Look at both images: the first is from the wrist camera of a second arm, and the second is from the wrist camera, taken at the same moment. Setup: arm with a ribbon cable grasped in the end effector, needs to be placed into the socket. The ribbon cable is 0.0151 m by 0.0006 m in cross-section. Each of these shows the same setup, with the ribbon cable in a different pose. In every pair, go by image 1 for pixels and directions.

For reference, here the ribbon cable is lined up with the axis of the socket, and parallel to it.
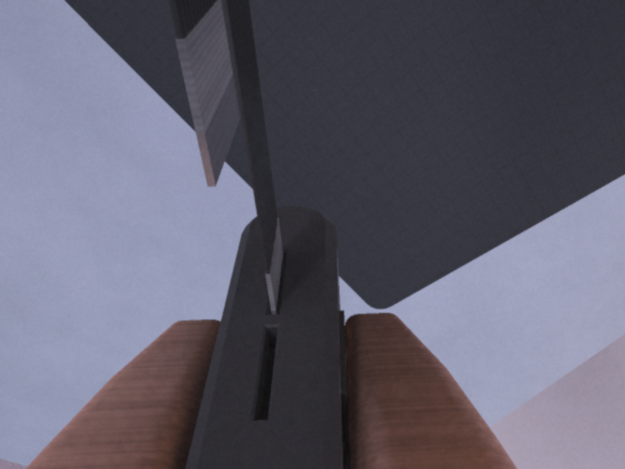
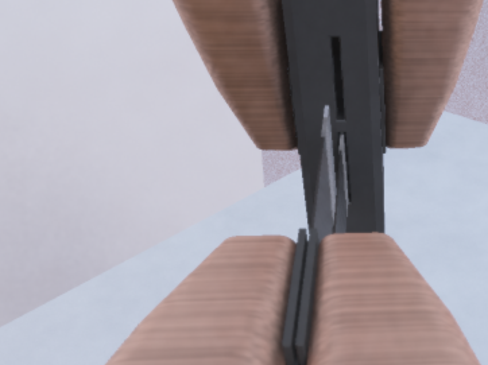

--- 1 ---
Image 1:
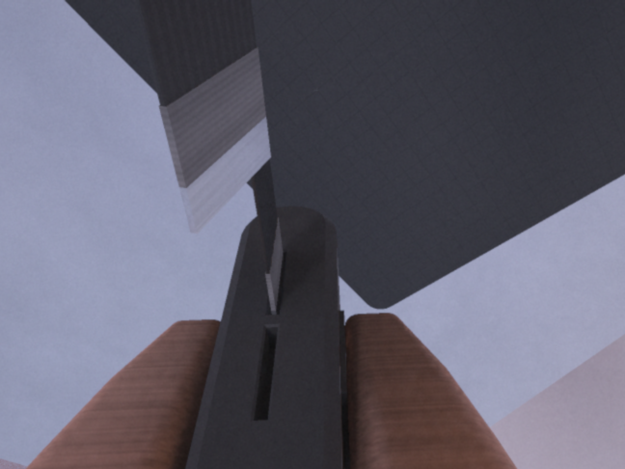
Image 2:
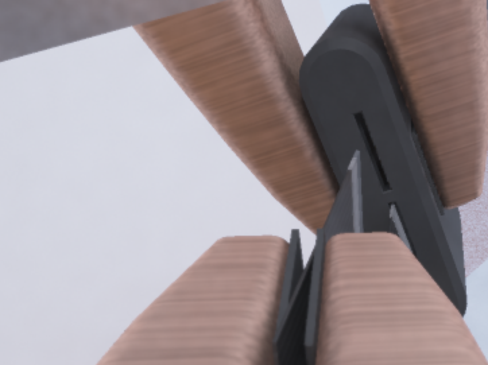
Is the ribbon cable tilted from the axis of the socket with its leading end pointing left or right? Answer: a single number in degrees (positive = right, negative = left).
-1
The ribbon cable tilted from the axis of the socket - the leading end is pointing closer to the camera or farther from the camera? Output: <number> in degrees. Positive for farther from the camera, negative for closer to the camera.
2
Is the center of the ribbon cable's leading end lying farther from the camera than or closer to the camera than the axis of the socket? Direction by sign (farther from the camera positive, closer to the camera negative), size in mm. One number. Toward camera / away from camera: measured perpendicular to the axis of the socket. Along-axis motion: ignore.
0

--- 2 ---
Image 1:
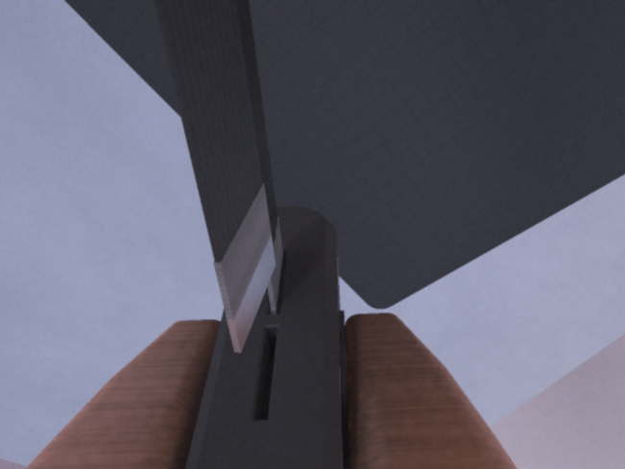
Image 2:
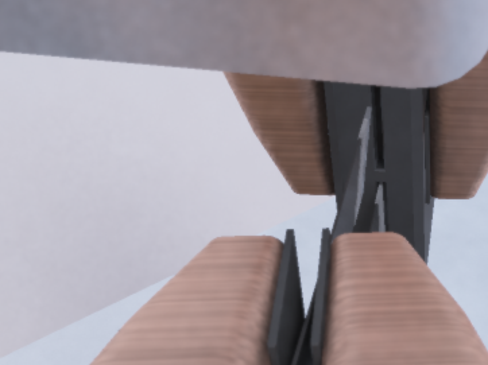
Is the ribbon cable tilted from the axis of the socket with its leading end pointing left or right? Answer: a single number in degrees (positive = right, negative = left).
0
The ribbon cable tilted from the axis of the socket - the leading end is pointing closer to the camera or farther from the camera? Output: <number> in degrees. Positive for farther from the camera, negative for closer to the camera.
0
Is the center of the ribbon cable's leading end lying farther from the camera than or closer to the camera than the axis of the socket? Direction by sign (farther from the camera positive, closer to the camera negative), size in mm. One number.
-2

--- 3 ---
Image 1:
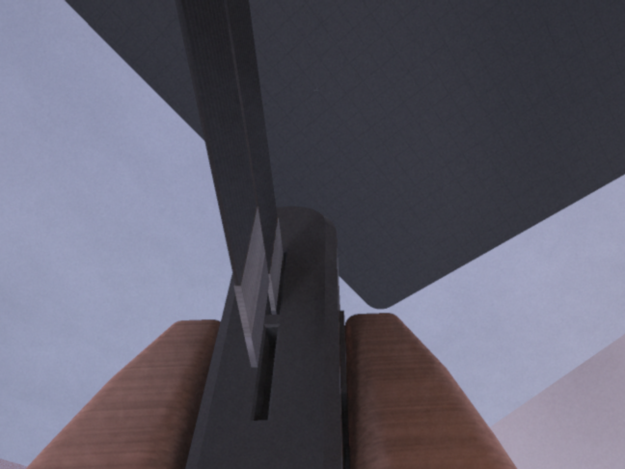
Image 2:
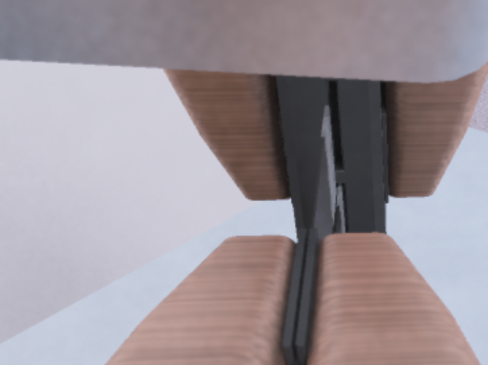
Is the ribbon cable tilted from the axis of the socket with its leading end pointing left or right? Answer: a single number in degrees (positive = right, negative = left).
0
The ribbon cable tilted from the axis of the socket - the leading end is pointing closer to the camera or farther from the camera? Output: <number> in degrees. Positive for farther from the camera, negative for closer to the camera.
0
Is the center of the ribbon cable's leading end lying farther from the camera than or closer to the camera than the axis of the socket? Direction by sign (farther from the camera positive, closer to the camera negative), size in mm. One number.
0

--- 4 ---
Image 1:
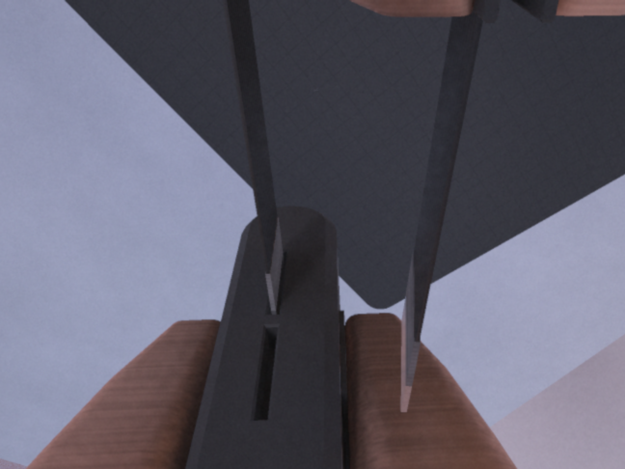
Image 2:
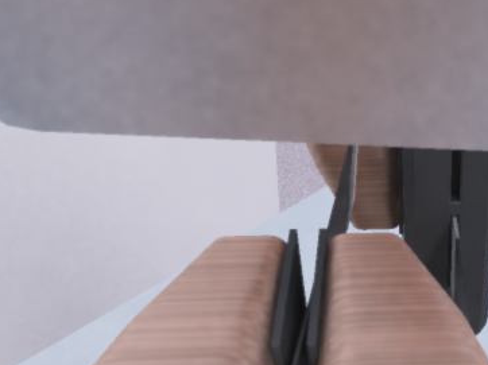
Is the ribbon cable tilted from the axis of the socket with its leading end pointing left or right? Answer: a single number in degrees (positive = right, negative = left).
-5
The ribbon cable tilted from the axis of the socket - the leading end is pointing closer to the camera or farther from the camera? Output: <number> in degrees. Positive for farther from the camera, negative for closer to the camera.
2
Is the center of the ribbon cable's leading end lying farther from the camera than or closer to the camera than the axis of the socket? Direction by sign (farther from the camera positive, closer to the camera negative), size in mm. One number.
-3

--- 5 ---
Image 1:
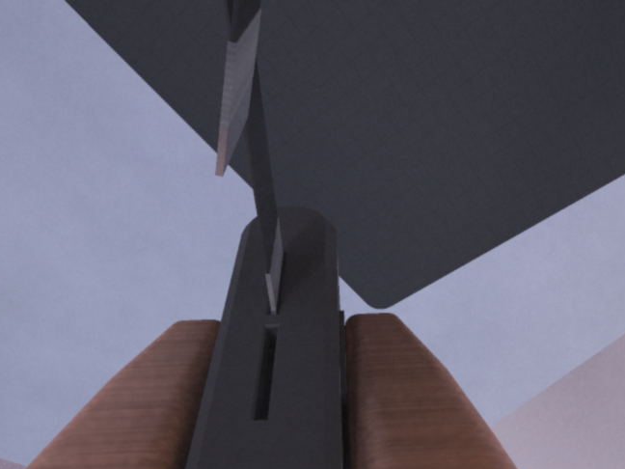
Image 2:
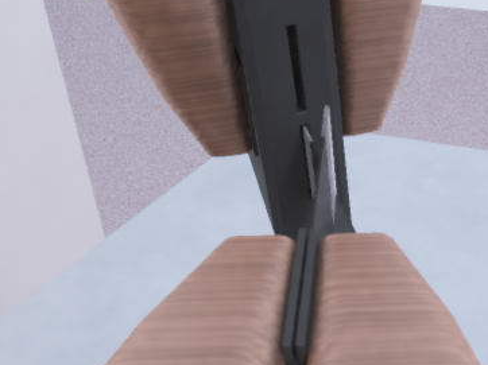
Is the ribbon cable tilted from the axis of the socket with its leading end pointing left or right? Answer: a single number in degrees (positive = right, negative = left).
-16
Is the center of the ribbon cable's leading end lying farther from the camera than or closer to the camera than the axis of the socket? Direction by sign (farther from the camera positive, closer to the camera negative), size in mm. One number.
3
